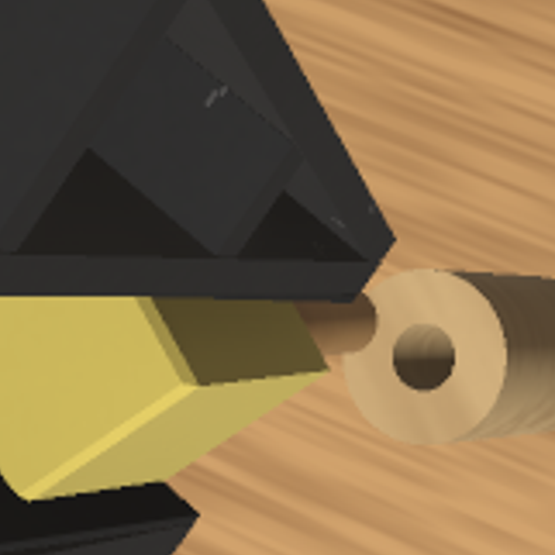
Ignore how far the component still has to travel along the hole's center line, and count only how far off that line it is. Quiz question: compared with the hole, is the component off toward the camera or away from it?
Away from it

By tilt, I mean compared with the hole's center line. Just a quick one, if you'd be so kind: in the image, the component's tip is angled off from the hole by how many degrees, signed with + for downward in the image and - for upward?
-2°

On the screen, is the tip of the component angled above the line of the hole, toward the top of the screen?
Yes

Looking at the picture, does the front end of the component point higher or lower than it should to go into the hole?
higher

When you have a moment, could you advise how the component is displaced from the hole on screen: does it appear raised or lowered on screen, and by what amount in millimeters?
Raised, 2 mm

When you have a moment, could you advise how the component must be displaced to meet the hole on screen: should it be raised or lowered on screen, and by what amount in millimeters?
Lowered, 2 mm

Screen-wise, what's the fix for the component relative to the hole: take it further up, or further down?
Take it further down on the screen.
